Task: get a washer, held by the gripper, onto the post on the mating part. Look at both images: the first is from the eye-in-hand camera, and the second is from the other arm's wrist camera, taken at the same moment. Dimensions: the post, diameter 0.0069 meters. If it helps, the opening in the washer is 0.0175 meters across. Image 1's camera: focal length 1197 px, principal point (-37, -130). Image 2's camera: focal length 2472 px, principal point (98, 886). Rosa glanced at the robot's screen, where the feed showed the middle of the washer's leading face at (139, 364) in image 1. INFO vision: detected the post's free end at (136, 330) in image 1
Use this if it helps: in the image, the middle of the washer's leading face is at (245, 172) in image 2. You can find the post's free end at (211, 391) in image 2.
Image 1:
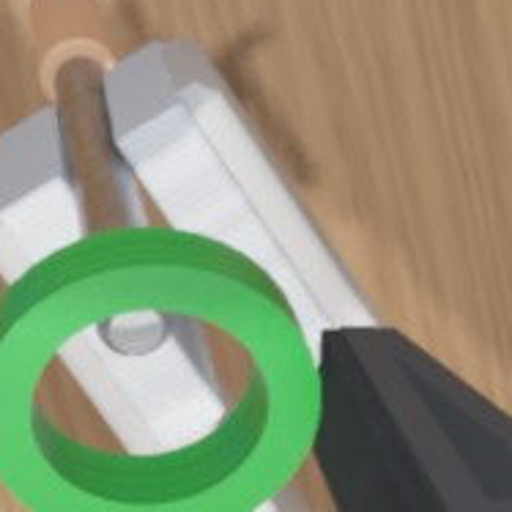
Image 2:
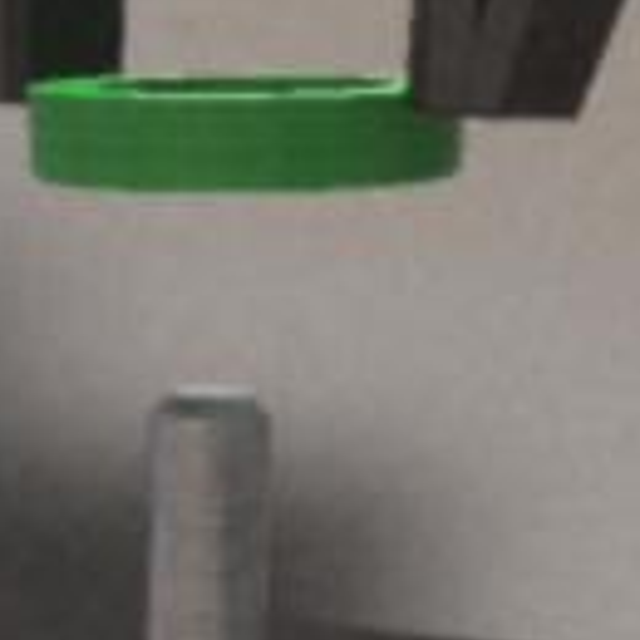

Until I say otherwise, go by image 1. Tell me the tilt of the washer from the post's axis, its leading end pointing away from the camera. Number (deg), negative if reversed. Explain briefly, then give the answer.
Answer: Leading end at (139, 364)
10 mm back along its center line: (160, 465)
If it were straight, that would be at (160, 458)
The difference has a component of 7.4 px further from the camera
At about 12.23 px/mm, that's 7.4 / 12.23 = 0.6 mm
Its back end leans asin(0.6 / 10) = 3° that way, so its leading end points nearer to the camera
Answer: -3

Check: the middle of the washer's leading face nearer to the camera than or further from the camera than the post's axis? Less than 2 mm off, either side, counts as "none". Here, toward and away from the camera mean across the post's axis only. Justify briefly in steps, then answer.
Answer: Image 1: leading end at (139, 364), post at (136, 330)
Image 2: leading end at (245, 172), post at (211, 391)
Let g be the gap along the axis, d the offset away from image 1's camera, and s the offset to the right in image 1
s ≈ -0.3 mm
In image 1 it looks 2.4 mm out along the axis: 0.59 g + 0.81 d = 2.4
In image 2 it looks 12.5 mm out along the axis: 0.99 g - 0.11 d - 0.04 s = 12.5
Solving: g = 12.0 mm, d = -5.8 mm
Answer: Nearer

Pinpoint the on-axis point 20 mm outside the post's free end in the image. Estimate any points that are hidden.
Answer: (175, 503)

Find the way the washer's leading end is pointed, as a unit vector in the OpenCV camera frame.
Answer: [-0.01, -0.31, 0.95]

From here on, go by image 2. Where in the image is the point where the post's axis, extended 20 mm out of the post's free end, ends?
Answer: (222, 23)

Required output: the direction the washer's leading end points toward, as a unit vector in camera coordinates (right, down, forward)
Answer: [0.01, 0.93, 0.36]

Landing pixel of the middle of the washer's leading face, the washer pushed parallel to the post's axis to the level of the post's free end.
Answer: (238, 381)

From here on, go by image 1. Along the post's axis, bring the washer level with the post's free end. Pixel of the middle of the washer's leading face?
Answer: (120, 274)

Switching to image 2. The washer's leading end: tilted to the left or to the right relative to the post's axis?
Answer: Right

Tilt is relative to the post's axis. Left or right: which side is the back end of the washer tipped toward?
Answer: Left
